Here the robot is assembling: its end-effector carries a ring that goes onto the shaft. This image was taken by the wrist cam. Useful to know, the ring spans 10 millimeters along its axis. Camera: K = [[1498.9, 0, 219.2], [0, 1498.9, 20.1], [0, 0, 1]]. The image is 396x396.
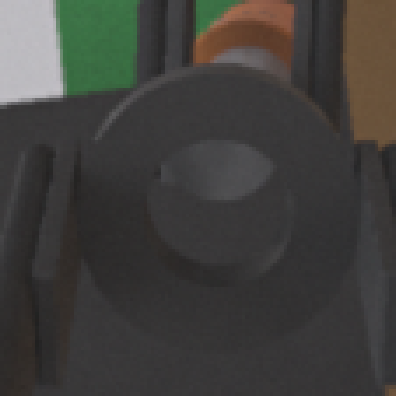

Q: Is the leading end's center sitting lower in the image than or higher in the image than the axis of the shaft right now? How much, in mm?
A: Lower, 6 mm
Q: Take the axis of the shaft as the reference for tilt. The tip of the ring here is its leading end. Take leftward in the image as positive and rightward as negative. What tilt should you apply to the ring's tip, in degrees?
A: -6°
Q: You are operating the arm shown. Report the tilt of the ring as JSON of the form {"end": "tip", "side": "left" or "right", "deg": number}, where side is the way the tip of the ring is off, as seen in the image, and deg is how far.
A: {"end": "tip", "side": "left", "deg": 6}
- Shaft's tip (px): (220, 141)
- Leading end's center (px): (217, 195)
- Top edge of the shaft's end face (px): (220, 82)
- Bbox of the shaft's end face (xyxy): [161, 82, 280, 200]
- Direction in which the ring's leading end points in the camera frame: [-0.01, -0.09, 1.00]
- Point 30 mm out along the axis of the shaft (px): (190, 192)
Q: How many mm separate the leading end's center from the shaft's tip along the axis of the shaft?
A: Unclear when looking along the axis: roughly 0 to 15 mm. A side view would help.
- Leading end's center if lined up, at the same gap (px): (216, 147)
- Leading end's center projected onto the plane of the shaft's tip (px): (221, 187)
